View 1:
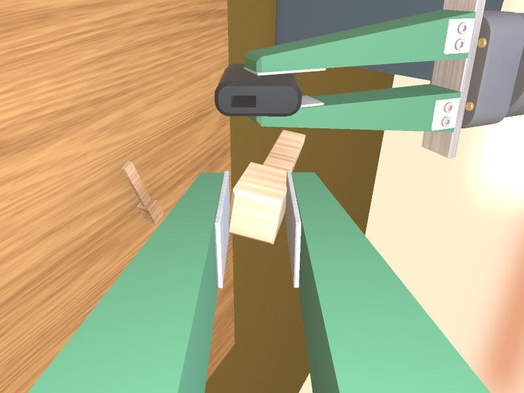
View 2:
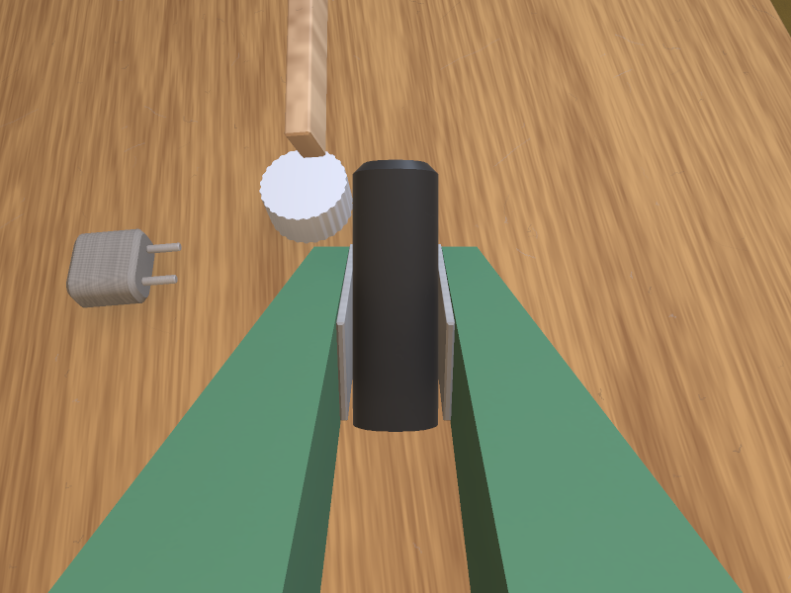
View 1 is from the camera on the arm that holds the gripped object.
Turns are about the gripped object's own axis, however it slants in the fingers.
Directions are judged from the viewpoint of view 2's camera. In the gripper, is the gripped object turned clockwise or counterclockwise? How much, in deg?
counterclockwise, 9 degrees

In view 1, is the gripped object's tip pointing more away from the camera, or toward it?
away
